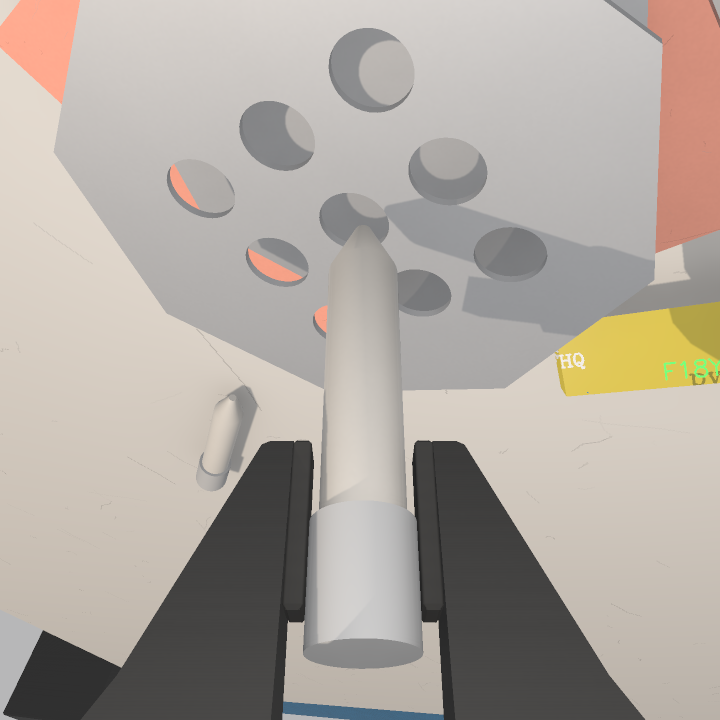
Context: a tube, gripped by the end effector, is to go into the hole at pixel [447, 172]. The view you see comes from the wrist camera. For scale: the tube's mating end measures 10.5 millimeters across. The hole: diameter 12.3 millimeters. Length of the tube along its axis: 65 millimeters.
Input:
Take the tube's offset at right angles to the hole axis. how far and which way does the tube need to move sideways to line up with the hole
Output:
11 mm right
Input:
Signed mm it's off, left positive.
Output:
11 mm
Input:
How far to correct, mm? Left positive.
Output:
-11 mm
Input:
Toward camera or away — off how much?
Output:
10 mm away from the camera.
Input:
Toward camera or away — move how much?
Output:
10 mm toward the camera.
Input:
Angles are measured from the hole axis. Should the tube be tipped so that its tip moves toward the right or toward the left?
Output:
Its tip should move toward the right.
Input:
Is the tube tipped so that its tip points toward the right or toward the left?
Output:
Its tip points toward the left.
